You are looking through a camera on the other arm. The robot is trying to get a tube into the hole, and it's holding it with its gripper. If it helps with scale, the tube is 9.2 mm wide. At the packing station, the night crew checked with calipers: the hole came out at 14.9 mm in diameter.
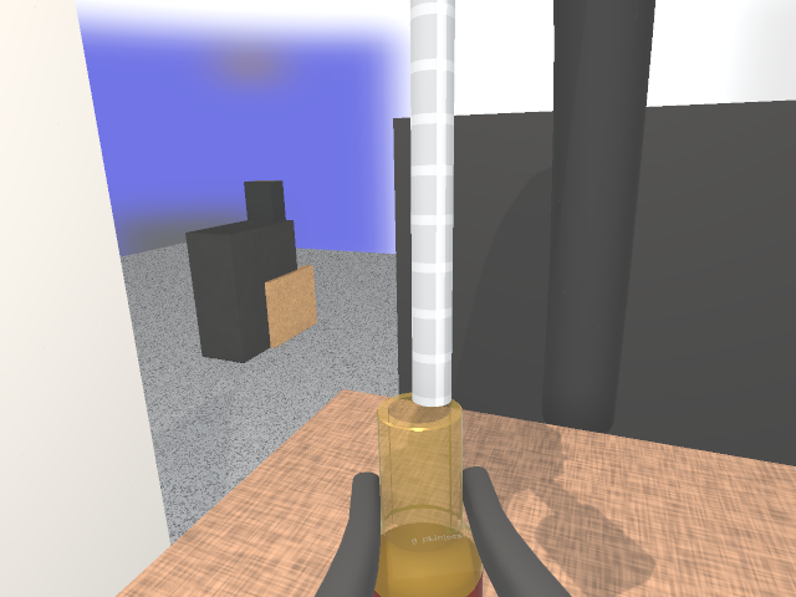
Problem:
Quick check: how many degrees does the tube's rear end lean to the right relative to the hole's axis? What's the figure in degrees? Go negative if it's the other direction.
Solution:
+1
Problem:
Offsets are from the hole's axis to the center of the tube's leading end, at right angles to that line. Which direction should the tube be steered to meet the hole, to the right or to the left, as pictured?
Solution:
It should be steered to the left.
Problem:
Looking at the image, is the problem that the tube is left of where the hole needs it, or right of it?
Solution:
It's right of it.
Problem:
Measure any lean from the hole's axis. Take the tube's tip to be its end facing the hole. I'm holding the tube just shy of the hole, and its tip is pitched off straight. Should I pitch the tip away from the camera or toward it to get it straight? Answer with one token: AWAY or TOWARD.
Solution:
AWAY
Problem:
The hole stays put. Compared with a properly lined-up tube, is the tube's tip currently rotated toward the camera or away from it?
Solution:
The tip is rotated 2° toward the camera.
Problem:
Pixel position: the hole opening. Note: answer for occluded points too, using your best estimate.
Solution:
[419, 408]
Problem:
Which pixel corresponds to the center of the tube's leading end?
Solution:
[431, 399]
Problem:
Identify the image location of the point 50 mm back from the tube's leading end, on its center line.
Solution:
[432, 183]
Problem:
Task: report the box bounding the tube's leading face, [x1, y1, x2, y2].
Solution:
[412, 391, 451, 406]
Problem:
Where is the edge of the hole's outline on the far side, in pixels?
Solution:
[419, 395]
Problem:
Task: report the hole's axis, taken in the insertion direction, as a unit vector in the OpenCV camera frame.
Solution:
[0.03, 0.97, 0.22]
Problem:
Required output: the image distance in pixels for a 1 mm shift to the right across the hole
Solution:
4.2
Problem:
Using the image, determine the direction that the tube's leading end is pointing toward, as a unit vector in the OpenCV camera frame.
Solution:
[0.01, 0.98, 0.19]
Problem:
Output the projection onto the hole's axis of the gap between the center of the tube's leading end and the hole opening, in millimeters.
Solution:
2 mm
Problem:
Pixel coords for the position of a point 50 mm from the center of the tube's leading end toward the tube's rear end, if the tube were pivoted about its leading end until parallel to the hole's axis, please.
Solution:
[427, 183]
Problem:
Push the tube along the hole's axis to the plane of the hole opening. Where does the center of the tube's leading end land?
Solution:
[431, 406]
